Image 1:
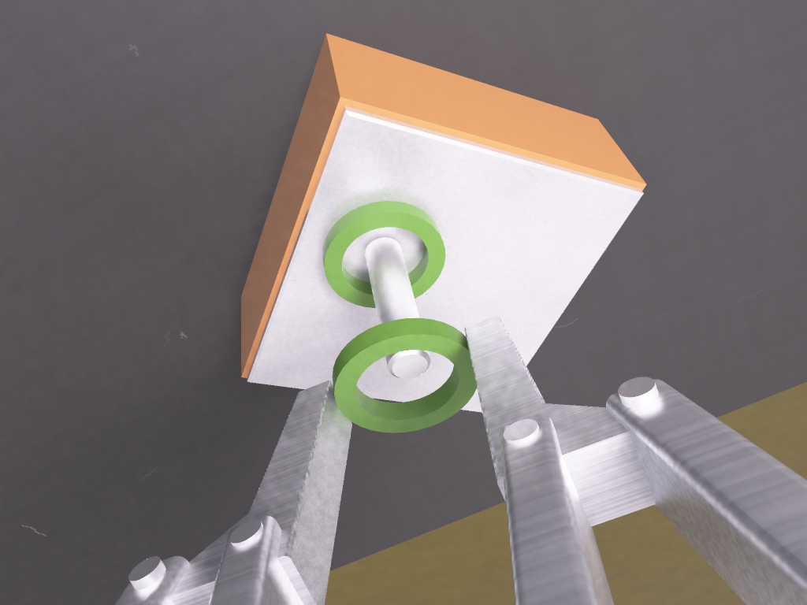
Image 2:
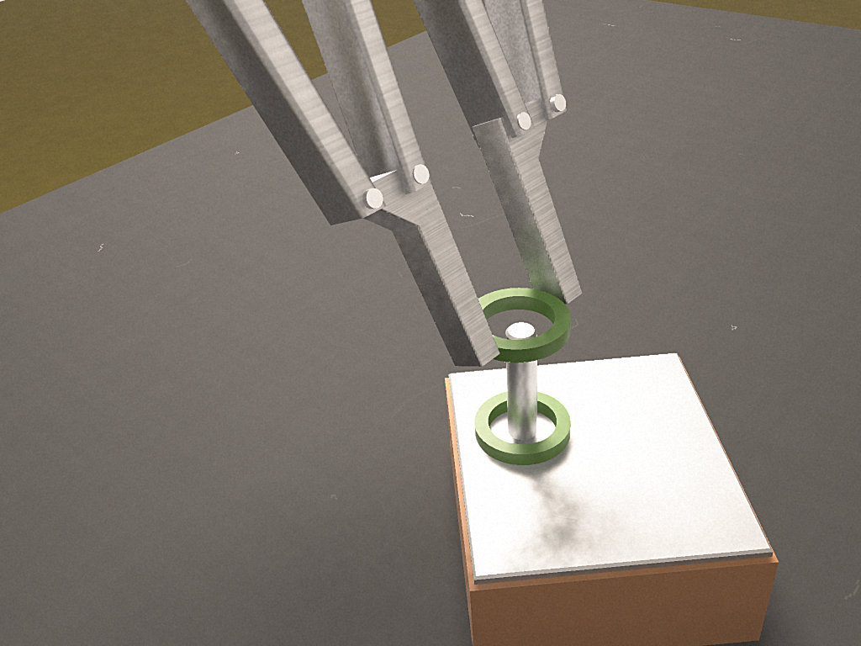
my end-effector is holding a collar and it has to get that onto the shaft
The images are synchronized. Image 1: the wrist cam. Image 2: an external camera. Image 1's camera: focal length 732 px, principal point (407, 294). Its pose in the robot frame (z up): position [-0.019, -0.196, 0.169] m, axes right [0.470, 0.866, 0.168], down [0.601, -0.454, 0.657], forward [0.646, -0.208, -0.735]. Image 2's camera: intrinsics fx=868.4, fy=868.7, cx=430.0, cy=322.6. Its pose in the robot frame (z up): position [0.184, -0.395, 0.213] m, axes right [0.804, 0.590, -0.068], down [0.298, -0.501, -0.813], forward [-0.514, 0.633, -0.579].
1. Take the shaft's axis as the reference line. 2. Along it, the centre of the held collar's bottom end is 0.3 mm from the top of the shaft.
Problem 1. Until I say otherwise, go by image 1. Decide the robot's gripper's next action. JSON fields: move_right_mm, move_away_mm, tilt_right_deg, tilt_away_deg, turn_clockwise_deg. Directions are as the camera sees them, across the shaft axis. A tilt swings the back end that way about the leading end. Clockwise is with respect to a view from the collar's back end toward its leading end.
{"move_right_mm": 1.2, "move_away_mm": 0.1, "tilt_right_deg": 1, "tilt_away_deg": 0, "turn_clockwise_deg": 0}
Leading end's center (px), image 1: (404, 369)
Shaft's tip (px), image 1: (409, 366)
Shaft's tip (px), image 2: (521, 330)
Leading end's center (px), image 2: (517, 330)
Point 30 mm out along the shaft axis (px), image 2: (520, 233)
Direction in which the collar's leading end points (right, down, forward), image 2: [0.08, 0.81, 0.59]
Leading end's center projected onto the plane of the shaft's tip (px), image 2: (517, 331)
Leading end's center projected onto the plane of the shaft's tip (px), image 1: (403, 368)
